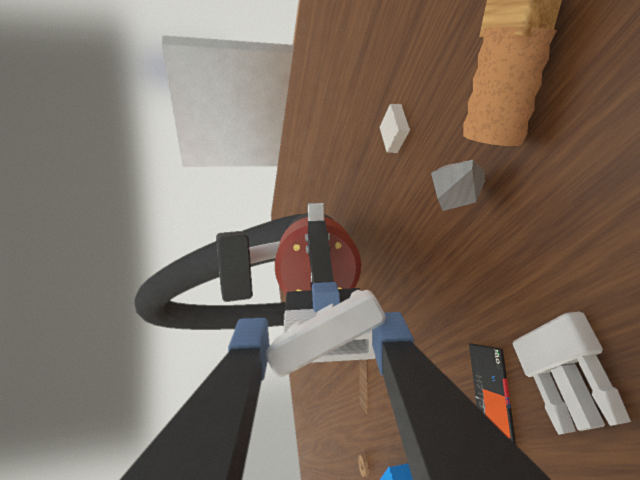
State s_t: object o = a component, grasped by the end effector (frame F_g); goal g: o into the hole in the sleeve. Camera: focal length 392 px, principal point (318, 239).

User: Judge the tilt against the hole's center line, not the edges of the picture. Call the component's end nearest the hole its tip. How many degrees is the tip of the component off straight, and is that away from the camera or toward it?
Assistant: 19°, away from the camera
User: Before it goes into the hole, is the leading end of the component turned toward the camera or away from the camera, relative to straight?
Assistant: away
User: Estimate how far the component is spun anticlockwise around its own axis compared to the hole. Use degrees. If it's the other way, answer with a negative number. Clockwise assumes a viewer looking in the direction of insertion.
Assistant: +27
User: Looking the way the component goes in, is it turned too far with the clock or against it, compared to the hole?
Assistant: Against it
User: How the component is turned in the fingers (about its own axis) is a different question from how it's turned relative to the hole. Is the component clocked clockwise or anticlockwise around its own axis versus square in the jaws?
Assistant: Anticlockwise
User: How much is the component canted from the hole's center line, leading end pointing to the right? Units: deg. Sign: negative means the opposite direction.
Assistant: +3
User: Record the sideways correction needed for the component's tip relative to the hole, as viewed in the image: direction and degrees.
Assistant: Left, 3°
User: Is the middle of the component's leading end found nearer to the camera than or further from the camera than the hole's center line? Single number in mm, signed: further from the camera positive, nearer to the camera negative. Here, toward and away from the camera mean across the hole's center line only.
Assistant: -20.3
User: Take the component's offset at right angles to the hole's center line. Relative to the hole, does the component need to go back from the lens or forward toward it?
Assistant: Back from the lens, 20.3 mm.
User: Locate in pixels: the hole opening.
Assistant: (329, 348)
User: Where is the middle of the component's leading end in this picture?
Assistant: (329, 314)
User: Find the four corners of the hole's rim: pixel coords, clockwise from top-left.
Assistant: (289, 343), (369, 338), (369, 353), (290, 357)
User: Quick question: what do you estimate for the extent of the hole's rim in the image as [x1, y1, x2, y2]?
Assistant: [289, 338, 369, 357]
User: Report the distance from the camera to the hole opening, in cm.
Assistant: 17.6 cm
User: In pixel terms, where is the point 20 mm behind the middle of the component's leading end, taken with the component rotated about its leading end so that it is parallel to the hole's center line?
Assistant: (333, 341)
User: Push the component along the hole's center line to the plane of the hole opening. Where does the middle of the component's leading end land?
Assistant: (327, 305)
